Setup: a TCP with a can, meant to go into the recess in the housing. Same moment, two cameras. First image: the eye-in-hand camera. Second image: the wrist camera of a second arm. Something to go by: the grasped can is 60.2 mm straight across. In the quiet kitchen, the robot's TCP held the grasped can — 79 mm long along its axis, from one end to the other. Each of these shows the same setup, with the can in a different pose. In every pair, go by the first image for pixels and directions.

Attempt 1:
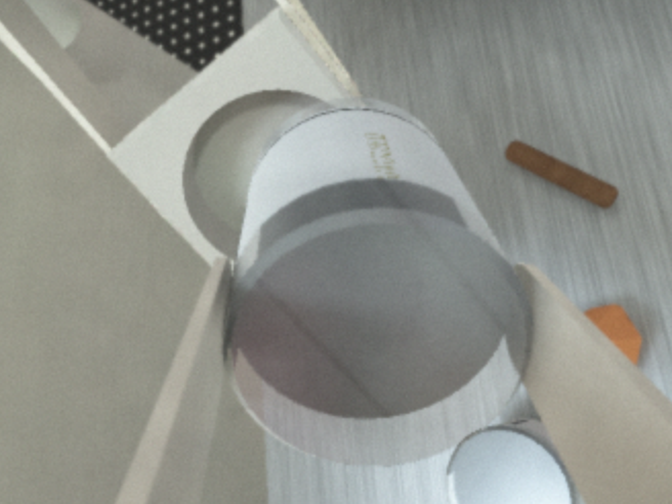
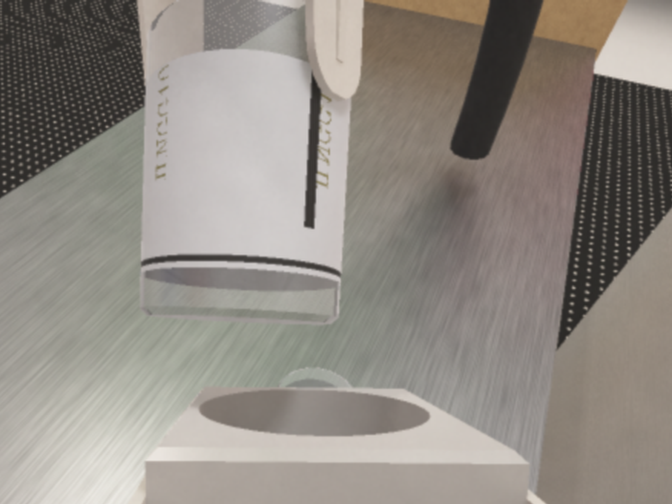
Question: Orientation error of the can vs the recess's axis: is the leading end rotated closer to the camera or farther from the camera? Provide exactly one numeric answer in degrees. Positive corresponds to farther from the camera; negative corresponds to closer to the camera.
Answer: -3
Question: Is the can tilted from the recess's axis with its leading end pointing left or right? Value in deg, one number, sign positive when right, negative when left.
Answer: 0
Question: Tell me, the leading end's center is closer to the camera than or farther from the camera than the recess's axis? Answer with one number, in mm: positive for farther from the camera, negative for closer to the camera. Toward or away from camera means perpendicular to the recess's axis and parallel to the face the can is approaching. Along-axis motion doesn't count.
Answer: -6
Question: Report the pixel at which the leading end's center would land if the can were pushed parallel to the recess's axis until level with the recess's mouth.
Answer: (344, 166)

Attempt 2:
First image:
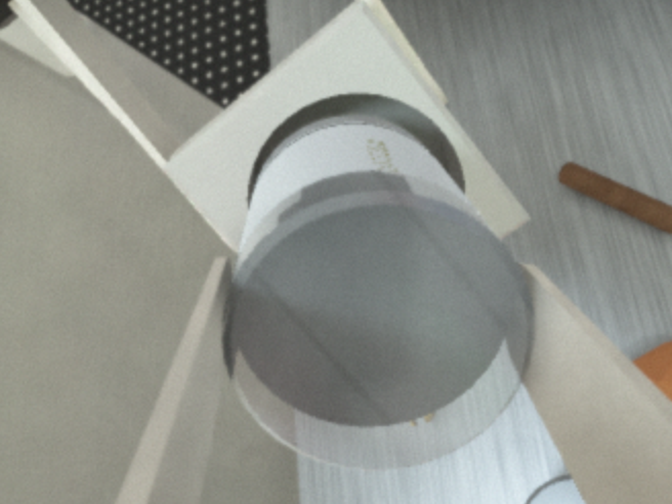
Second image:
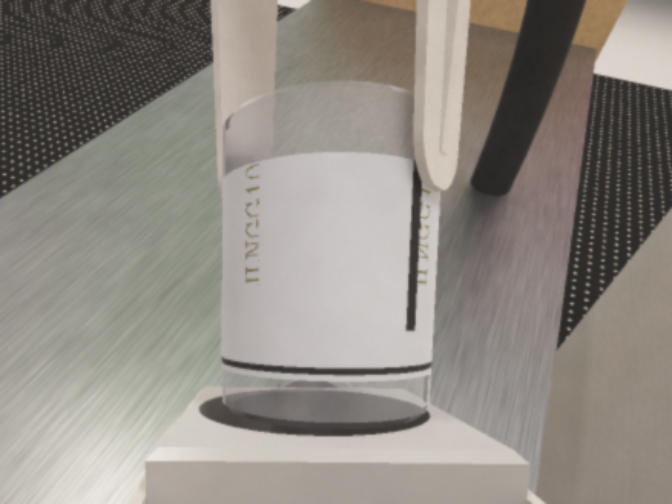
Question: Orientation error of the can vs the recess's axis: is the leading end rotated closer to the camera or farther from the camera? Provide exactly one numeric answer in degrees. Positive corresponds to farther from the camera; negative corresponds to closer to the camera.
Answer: 0
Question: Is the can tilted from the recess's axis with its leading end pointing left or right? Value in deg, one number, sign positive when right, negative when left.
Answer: 0
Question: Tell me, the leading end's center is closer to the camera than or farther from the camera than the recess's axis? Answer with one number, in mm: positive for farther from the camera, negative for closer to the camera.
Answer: 2
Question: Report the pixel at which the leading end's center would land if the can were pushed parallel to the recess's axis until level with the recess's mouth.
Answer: (349, 210)

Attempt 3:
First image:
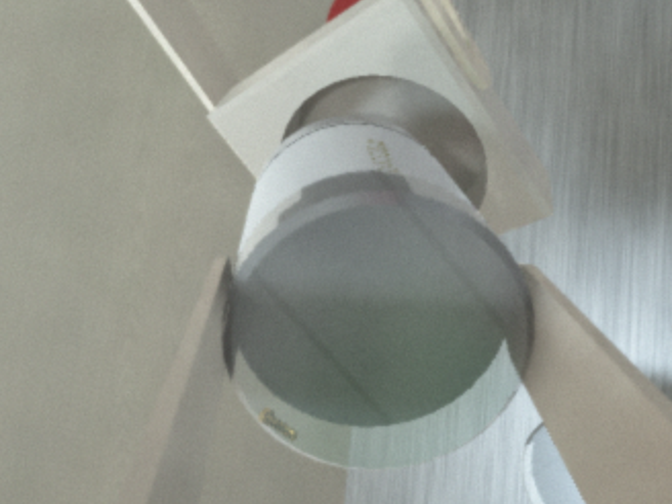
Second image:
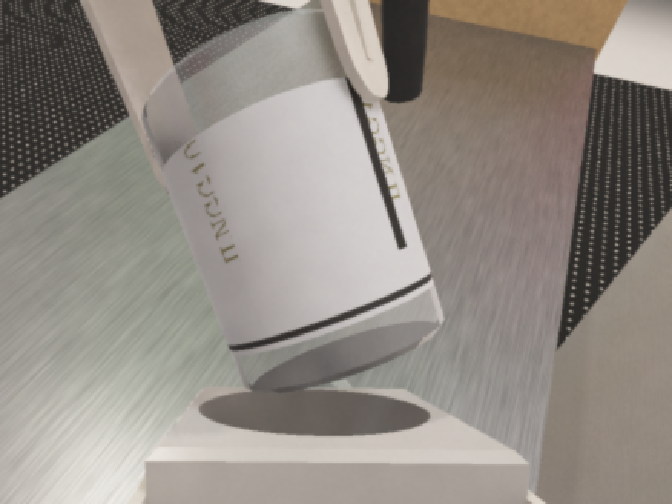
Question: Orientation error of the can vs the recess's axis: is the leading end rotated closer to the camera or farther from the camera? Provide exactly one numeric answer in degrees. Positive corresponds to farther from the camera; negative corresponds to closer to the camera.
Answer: 19
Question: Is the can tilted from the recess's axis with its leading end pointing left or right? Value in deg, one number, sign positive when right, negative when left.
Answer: -10
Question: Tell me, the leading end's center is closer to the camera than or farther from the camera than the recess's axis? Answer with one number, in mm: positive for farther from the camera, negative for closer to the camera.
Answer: 7
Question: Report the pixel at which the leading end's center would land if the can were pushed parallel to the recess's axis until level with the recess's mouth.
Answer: (358, 184)

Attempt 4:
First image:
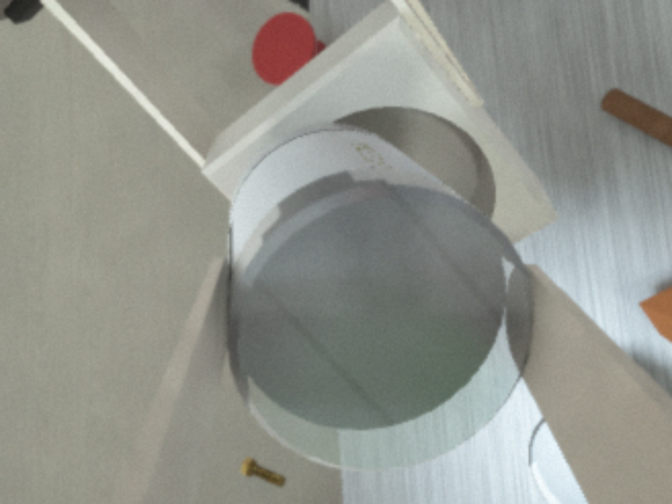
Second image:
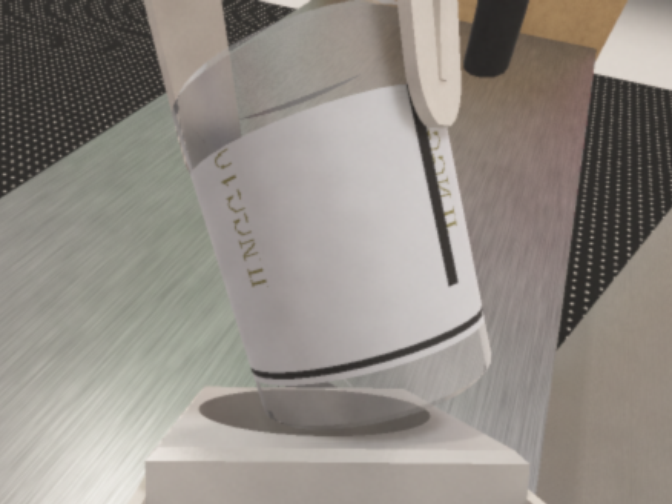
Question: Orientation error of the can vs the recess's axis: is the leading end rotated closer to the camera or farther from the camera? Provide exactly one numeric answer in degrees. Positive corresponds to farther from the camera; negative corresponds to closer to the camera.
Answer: 15
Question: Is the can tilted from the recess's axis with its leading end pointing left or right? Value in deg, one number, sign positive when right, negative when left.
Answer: -10
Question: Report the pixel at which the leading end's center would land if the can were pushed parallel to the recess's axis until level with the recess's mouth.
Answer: (327, 203)

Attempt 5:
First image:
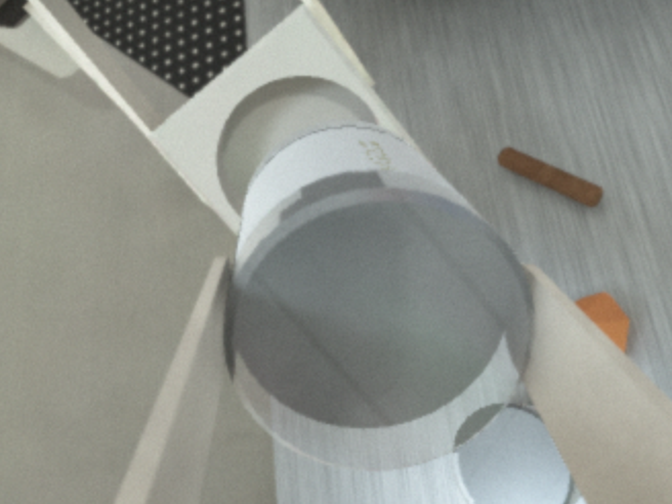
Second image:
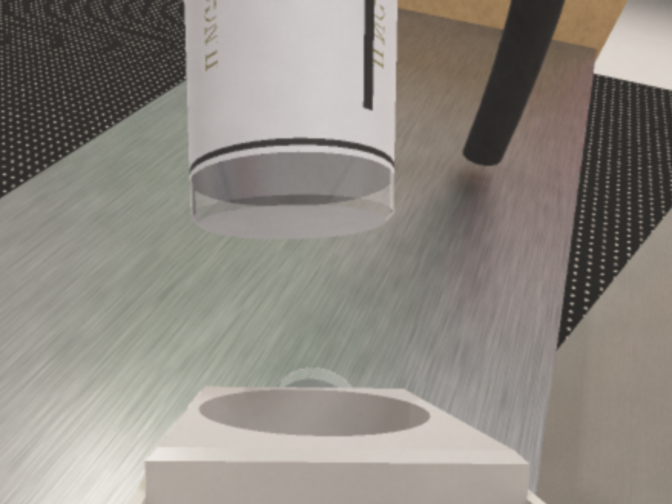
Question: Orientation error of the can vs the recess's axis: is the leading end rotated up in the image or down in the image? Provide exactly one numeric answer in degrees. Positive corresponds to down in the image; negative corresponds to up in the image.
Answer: 1
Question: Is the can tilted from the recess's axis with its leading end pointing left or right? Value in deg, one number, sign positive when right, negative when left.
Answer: -1
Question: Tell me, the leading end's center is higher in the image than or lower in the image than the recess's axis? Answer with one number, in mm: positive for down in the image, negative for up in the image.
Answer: 3
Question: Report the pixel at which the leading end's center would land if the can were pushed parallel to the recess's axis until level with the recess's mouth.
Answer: (330, 170)

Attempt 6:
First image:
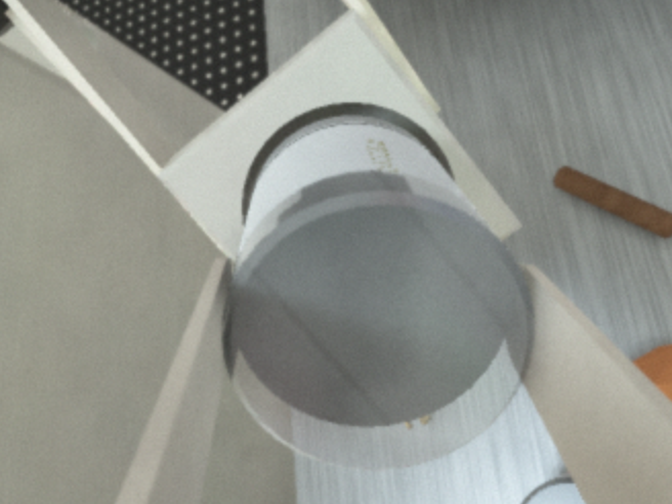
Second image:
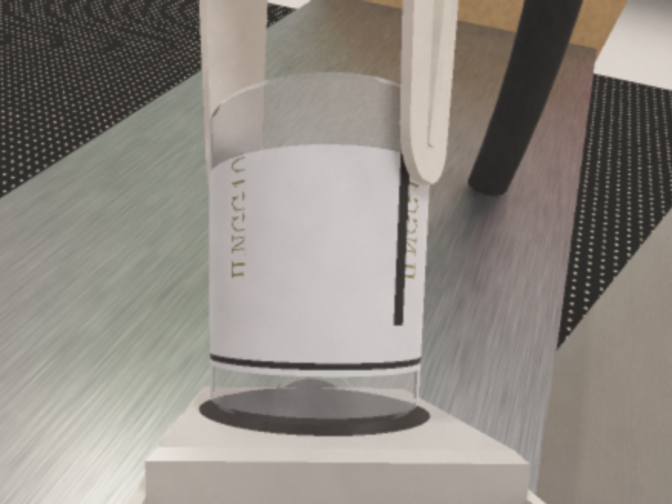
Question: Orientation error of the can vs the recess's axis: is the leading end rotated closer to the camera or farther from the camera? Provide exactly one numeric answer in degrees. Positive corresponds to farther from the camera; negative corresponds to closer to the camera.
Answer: 0
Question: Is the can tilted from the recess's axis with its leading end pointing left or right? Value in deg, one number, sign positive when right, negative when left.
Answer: 0
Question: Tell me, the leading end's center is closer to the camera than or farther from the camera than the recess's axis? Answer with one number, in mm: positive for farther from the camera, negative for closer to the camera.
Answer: 0
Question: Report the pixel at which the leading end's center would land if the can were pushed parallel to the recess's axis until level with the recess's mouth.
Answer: (349, 209)
